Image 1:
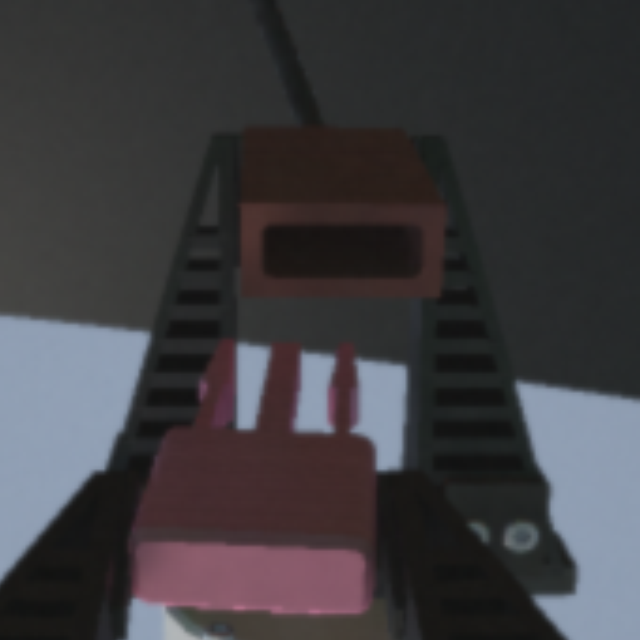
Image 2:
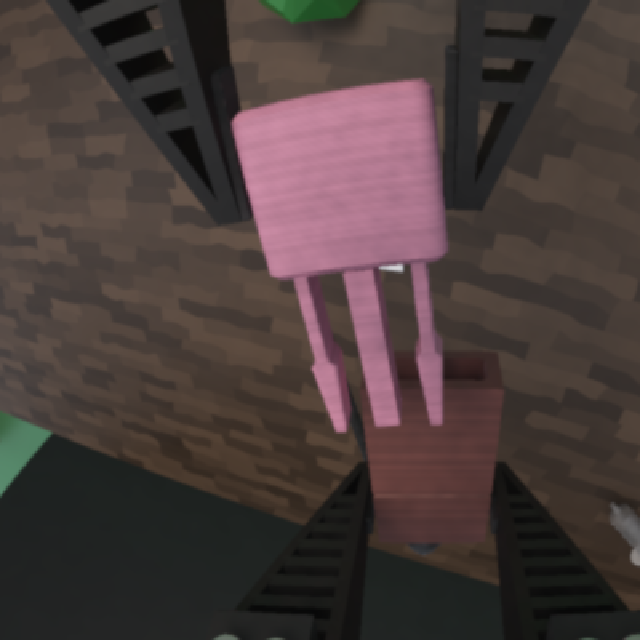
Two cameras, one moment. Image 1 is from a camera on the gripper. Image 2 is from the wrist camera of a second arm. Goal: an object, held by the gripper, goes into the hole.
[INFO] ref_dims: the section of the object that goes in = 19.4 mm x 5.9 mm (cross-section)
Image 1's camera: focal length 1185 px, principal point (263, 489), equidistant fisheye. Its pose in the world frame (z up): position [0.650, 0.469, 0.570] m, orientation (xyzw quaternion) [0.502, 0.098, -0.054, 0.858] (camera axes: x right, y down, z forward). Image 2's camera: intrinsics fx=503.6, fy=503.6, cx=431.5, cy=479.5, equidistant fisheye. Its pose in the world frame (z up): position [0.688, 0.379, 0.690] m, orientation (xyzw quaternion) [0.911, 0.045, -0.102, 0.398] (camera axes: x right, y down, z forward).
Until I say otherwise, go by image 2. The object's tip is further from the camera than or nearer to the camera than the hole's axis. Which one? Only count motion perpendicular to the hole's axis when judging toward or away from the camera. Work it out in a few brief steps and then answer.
Image 2: tip at (389, 416), hole at (432, 368)
Image 1: tip at (286, 361), hole at (342, 250)
Let g be the gap along the axis, d the offset away from image 2's camera, and s the offset to the right in image 2
s ≈ -7.7 mm
In image 2 it looks -7.8 mm out along the axis: 0.82 g + 0.57 d + 0.03 s = -7.8
In image 1 it looks 12.7 mm out along the axis: 0.32 g - 0.93 d + 0.17 s = 12.7
Solving: g = 1.0 mm, d = -14.7 mm
Answer: nearer

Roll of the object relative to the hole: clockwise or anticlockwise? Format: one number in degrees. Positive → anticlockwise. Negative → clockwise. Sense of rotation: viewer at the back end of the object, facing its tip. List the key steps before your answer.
Across its tip, its midline runs from (338, 420) to (442, 412)
Matched to the hole, that would run from (338, 420) to (442, 412)
So it's rolled about 0°
Answer: 0

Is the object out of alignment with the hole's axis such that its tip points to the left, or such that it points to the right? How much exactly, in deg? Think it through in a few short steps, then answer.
Tip at (389, 416)
50 mm back along its center line: (331, 96)
If it were straight, that would be at (371, 92)
The difference has a component of 39.9 px to the left
At about 8.66 px/mm, that's 39.9 / 8.66 = 4.6 mm
Its back end leans asin(4.6 / 50) = 5° that way, so its tip points to the right
Answer: 5° right

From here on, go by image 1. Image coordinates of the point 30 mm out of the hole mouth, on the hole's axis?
(361, 339)

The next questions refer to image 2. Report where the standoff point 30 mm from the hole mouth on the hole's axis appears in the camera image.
(432, 215)

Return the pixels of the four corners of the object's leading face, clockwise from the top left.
(340, 409), (442, 401), (442, 424), (335, 432)

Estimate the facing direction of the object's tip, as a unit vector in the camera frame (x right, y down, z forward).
[0.09, 0.67, 0.73]

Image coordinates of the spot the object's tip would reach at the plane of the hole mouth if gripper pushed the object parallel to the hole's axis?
(389, 420)

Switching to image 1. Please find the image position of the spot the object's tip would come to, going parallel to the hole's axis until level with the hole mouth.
(286, 359)

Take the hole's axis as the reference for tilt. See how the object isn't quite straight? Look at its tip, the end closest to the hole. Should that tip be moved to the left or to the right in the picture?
Left

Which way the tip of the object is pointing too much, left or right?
It points too much to the right.
